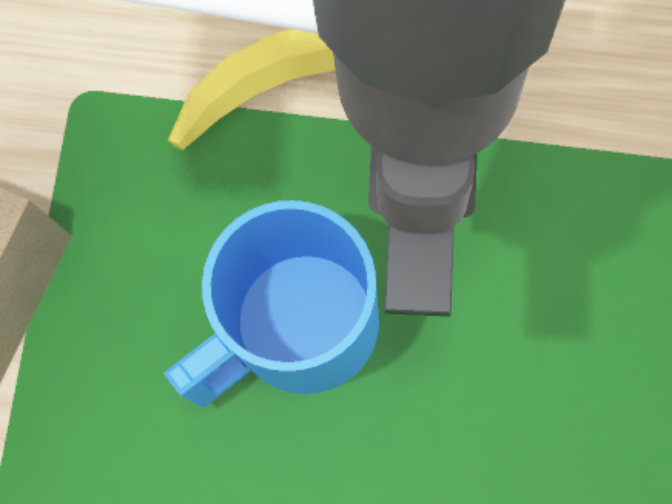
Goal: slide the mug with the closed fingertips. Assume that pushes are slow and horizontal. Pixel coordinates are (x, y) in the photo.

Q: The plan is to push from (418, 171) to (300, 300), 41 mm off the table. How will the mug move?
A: It slides along with almost no turn.
